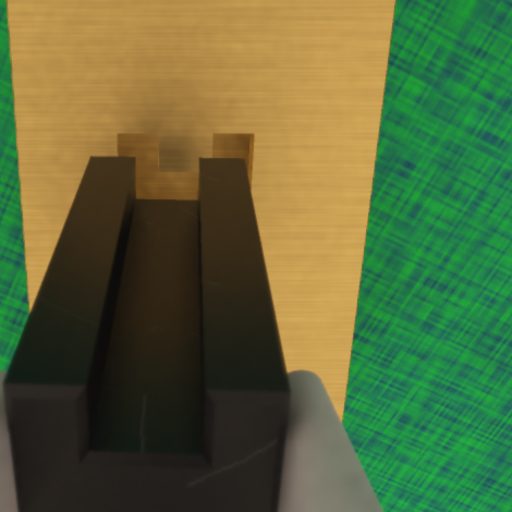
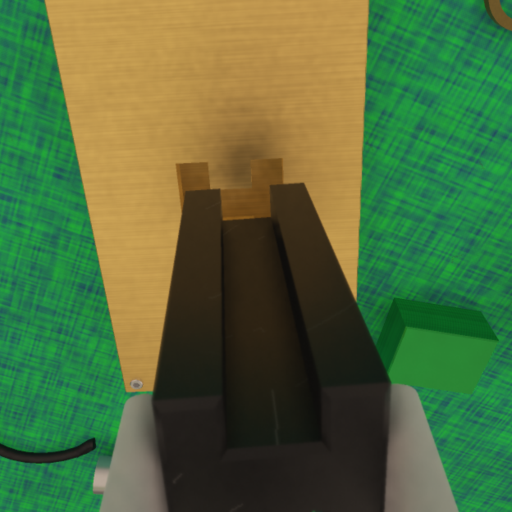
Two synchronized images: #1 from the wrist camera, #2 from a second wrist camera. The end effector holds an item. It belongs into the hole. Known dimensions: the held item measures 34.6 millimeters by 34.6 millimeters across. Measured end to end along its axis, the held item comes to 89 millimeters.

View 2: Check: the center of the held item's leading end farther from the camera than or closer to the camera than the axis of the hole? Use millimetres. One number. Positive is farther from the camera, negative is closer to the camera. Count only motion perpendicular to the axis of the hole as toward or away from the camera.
-0.5
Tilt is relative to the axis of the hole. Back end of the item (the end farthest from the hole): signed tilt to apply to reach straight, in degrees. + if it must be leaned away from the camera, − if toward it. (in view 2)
5°
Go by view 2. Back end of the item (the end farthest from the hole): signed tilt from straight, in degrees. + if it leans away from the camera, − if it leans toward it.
-5°
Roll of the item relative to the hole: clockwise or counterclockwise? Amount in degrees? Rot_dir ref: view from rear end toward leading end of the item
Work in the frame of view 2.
0°
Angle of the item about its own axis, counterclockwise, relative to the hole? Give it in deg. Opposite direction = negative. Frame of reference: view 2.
0
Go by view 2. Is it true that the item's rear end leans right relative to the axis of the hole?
Yes
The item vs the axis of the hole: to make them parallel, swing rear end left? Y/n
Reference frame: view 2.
Yes
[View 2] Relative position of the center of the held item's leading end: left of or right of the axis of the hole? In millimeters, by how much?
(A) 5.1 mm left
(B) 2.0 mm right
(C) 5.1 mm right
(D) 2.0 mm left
C
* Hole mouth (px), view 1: [184, 199]
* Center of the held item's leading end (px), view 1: [166, 225]
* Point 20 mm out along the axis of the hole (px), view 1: [188, 224]
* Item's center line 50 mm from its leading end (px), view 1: [157, 339]
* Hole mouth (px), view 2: [232, 208]
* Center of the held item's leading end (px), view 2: [248, 238]
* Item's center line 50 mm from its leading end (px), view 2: [259, 336]
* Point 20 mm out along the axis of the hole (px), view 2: [231, 238]
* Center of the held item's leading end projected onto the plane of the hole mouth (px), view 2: [247, 207]
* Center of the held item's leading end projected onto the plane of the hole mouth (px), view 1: [164, 199]
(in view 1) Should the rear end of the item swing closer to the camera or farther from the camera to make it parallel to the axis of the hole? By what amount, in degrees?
Closer, 4°
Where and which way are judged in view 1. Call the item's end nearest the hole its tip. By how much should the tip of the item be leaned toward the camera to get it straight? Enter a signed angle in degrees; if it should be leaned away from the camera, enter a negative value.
-4°
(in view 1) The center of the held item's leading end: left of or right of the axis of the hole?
Left
